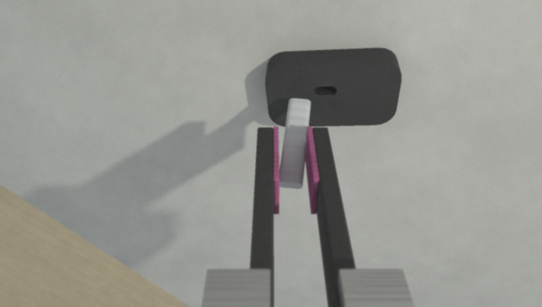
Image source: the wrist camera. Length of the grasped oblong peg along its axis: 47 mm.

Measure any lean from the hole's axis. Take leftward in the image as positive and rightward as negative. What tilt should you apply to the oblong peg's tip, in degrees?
4°

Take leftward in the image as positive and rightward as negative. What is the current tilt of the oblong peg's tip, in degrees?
-4°

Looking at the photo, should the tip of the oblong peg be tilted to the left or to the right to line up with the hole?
To the left.

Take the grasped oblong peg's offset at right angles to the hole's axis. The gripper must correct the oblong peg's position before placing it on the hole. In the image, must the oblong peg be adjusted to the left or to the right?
To the right

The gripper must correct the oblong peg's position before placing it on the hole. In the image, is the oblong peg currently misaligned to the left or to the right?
To the left

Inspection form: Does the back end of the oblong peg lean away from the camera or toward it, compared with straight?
The back end leans 10° away from the camera.

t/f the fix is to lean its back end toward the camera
true
